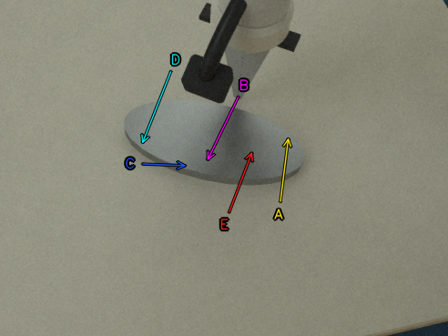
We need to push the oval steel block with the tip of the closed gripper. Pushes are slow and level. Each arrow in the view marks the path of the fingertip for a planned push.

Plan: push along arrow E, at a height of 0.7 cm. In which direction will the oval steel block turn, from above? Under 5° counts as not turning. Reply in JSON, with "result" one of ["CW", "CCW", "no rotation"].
{"result": "CCW"}
